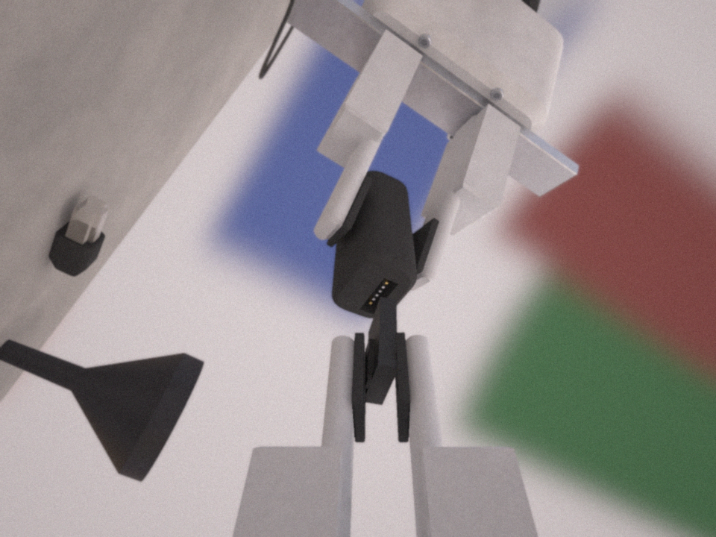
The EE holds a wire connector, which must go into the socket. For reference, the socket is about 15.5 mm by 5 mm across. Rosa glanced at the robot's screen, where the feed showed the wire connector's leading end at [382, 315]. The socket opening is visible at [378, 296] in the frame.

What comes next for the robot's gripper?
Swing the wire connector's rear end 2° to the right, pivoting on its tip. Roll it 16° clockwise, as seen from its rear end. Shift the wire connector 1 mm to the left and 5 mm away from the viewer. Then push it straight in.
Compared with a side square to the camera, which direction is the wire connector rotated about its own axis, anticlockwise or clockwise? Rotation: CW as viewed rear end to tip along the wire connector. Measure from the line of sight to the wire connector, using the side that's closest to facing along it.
clockwise
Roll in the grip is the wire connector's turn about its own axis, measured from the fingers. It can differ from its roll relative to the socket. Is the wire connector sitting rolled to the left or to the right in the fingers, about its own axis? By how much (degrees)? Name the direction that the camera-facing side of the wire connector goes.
right, 14°
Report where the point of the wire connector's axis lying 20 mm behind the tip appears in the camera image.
[380, 376]
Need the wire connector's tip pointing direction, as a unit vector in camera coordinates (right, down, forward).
[0.06, -0.67, 0.74]
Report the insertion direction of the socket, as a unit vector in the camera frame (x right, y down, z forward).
[0.02, -0.68, 0.73]
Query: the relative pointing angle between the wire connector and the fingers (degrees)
6°
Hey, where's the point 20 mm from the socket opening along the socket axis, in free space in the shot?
[379, 350]
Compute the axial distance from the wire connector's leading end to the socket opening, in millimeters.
12 mm
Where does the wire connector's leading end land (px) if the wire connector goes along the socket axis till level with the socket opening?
[381, 285]
